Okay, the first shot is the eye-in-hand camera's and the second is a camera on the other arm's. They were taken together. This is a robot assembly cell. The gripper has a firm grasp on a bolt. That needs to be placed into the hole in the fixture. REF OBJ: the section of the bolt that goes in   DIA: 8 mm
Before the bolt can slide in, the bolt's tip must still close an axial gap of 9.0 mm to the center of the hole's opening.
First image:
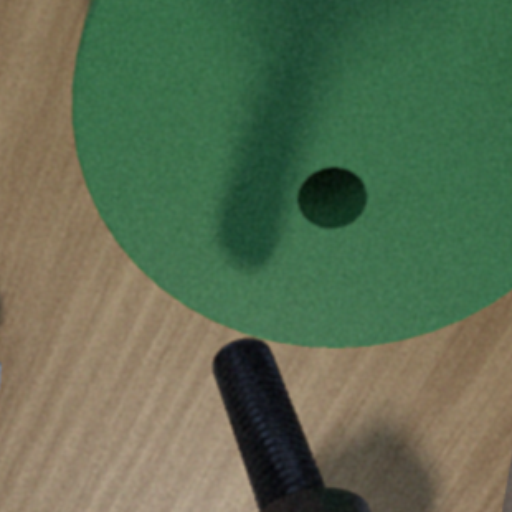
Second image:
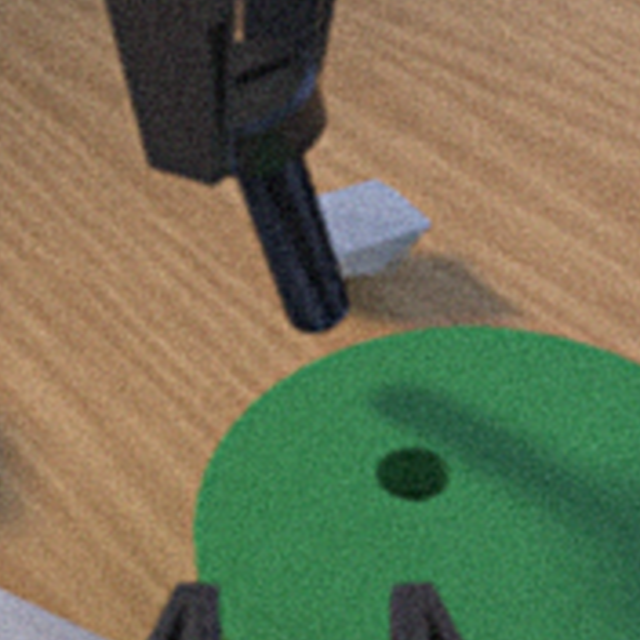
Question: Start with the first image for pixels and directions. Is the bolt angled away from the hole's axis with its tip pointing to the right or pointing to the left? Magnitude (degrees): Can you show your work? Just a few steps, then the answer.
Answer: Tip at (242, 360)
20 mm back along its center line: (284, 477)
If it were straight, that would be at (244, 465)
The difference has a component of 38.4 px to the right
At about 9.01 px/mm, that's 38.4 / 9.01 = 4.3 mm
Its tail end leans asin(4.3 / 20) = 12° that way, so its tip points to the left
Answer: 12 degrees left

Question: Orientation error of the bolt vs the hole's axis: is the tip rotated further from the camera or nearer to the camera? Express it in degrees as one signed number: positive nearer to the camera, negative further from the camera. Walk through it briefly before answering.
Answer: If it were straight, the bolt would be seen about 35° from end-on
It's seen about 44° from end-on
Its tail end leans 44 - 35 = 9° further from the camera, so its tip points nearer to the camera
Answer: +9

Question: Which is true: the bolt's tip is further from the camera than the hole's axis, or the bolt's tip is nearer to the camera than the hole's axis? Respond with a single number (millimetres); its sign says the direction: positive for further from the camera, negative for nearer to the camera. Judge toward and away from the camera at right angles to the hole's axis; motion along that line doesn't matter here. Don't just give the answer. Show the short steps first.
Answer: The first image: tip at (242, 360), hole at (332, 198)
The second image: tip at (318, 311), hole at (413, 473)
Let g be the gap along the axis, d the offset away from the first image's camera, and s the offset to the right in the first image
s ≈ -12.6 mm
In the first image it looks 17.9 mm out along the axis: 0.48 g + 0.88 d + 0.07 s = 17.9
In the second image it looks 18.5 mm out along the axis: 0.7 g + 0.22 d - 0.68 s = 18.5
Solving: g = 9.0 mm, d = 16.4 mm
Answer: +16.4
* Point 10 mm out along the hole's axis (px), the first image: (338, 239)
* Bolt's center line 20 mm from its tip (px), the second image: (277, 188)
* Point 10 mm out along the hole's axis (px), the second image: (415, 408)
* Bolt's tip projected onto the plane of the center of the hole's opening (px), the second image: (319, 368)
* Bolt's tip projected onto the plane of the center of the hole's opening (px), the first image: (241, 320)
